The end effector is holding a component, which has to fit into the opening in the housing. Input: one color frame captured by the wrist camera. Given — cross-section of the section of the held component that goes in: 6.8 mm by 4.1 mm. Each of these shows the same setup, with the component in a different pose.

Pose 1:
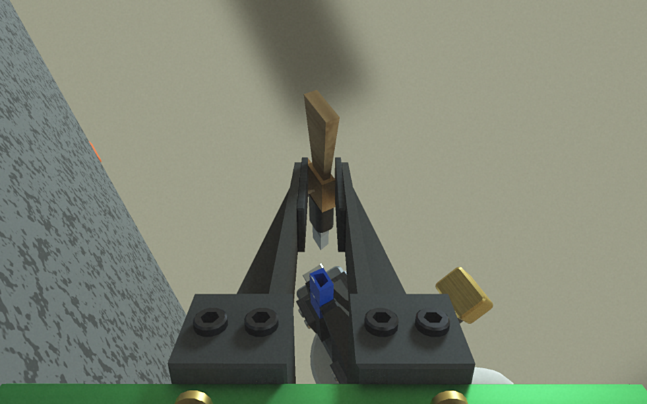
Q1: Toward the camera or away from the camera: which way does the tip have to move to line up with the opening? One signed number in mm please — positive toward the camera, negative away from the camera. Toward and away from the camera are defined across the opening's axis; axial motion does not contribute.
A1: 0.1
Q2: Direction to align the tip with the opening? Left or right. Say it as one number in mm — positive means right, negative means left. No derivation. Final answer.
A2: 0.0
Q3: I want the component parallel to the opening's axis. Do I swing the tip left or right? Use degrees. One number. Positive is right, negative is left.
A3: 0
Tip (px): (321, 242)

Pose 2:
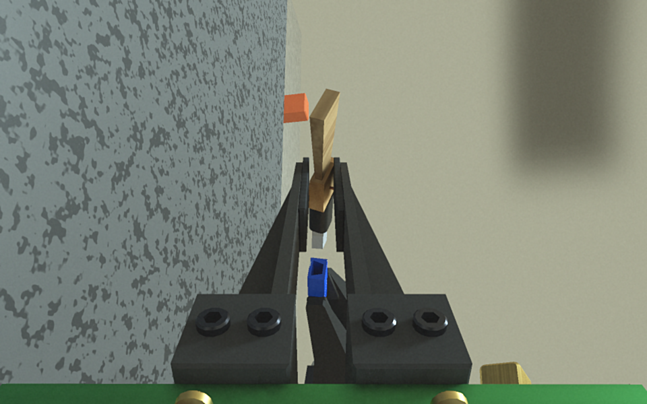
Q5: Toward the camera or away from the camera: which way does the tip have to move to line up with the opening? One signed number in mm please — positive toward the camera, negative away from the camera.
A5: 4.7
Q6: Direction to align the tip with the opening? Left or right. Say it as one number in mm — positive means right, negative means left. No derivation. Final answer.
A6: -0.9
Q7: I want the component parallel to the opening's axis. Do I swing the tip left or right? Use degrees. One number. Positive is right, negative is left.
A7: 1
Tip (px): (319, 243)

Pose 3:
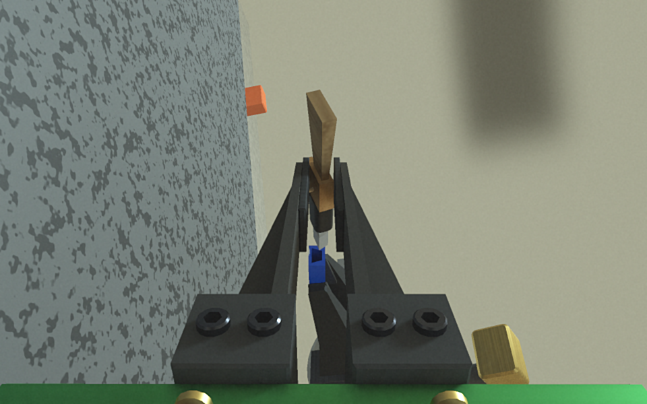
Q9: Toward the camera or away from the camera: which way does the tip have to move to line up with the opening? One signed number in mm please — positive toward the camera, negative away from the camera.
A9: -1.4
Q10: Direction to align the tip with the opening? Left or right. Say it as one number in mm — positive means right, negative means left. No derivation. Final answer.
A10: -1.8
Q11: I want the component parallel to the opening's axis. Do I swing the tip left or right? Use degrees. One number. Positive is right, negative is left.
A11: 0
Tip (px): (321, 242)

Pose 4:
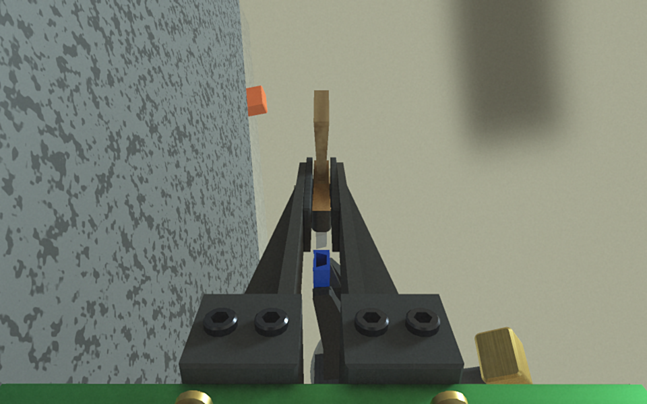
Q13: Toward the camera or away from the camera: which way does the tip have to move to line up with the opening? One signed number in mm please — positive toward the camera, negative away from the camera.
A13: 0.0
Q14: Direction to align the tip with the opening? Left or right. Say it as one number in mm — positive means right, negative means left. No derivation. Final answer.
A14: 0.0
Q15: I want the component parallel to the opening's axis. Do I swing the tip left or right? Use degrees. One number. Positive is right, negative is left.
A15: 0
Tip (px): (321, 242)

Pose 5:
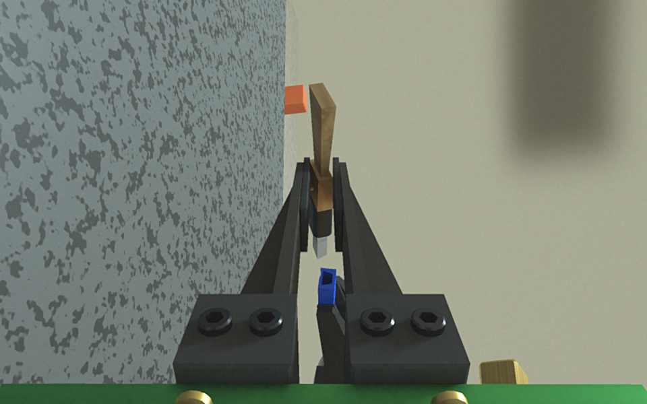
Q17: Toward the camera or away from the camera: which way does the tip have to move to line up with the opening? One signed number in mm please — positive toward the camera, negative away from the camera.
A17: -2.4
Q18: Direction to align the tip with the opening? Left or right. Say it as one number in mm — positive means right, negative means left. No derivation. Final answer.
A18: 3.0
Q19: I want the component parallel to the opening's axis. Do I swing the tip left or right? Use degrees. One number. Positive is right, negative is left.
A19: 1
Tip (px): (320, 251)

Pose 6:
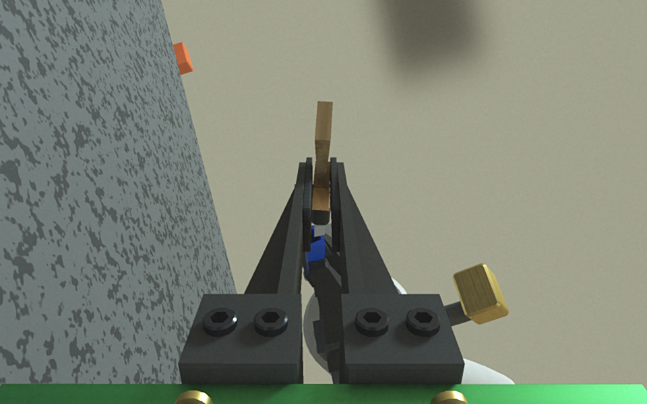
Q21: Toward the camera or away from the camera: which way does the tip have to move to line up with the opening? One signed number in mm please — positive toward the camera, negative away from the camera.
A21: -2.1
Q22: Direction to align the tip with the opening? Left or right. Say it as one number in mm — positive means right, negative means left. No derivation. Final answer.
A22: -2.1
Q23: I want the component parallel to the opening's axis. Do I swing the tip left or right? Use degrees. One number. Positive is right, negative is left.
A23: 0
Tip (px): (320, 229)
